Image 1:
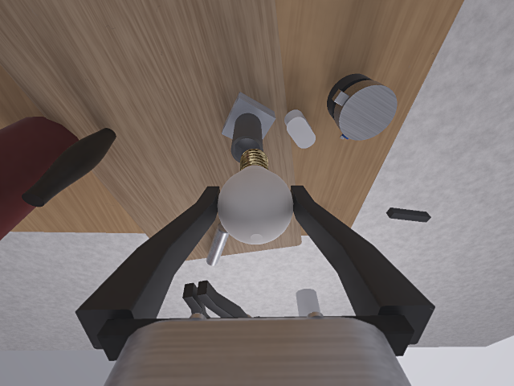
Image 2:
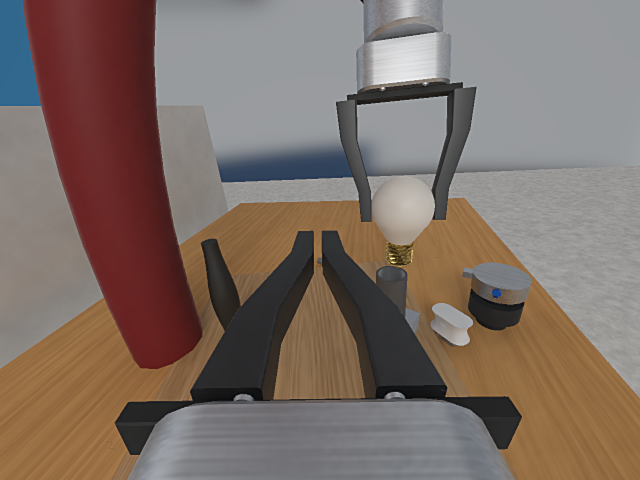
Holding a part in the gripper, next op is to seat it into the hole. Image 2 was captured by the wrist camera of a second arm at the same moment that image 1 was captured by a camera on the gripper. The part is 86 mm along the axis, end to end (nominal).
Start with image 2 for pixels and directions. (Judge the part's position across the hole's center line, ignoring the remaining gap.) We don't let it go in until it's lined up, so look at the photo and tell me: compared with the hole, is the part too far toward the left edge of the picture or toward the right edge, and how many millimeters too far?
Toward the right edge, 6.6 mm

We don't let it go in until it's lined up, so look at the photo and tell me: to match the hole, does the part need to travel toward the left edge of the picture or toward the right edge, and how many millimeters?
Toward the left edge, 6.6 mm

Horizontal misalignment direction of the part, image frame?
right

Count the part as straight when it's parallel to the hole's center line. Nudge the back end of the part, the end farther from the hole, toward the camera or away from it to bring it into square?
Away from it

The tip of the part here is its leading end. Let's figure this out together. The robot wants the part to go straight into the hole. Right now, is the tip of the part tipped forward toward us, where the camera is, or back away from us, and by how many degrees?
Back away from us, 3.6 degrees.
